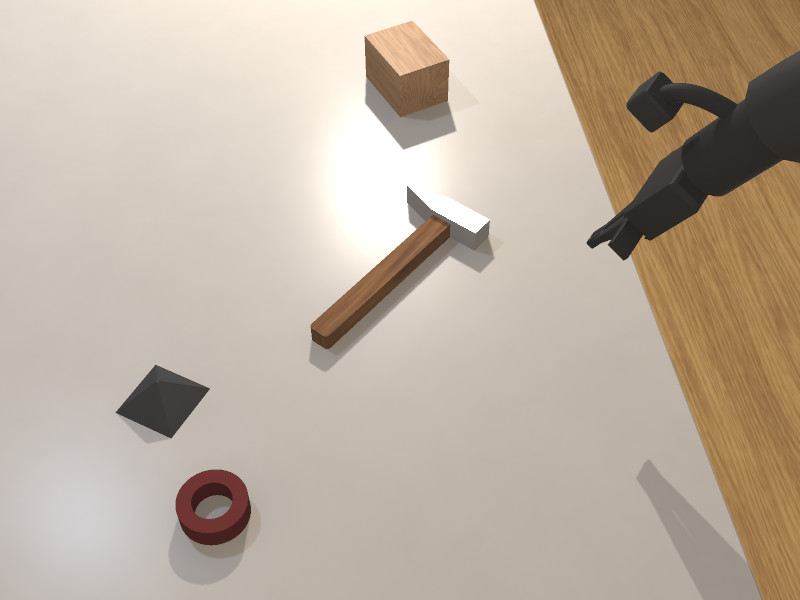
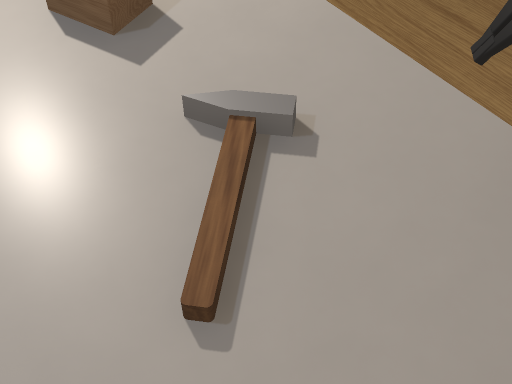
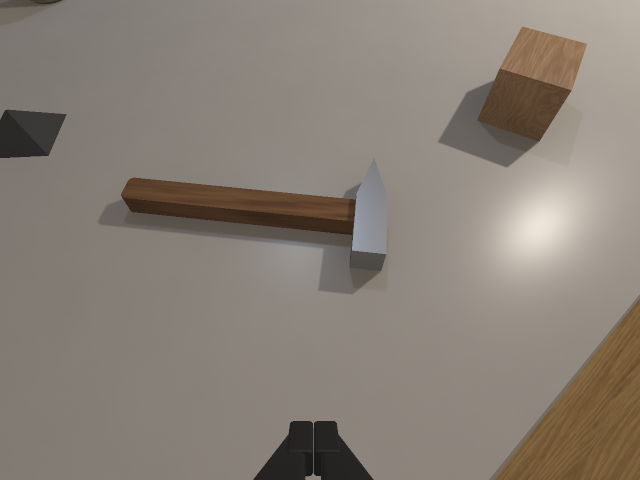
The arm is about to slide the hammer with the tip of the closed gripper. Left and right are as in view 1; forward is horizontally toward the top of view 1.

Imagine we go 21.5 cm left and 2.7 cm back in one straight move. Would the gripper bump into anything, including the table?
No.
